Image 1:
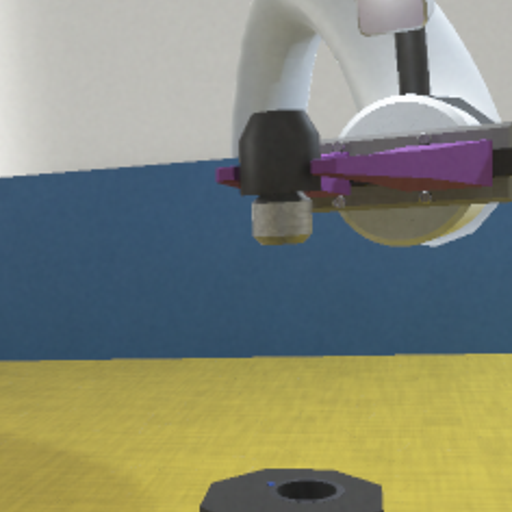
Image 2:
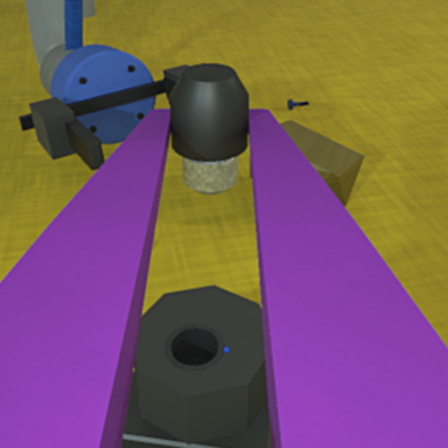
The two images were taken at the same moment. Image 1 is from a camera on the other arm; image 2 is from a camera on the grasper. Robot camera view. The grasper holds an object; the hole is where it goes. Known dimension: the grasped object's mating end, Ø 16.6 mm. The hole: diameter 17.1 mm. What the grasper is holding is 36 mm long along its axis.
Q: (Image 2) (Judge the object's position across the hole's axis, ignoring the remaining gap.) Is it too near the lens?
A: Yes

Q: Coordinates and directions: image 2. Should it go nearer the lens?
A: No

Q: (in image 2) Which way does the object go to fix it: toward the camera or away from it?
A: Away from the camera, 6.0 mm.

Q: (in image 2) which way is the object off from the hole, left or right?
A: right

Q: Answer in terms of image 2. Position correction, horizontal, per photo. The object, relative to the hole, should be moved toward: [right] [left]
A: Left
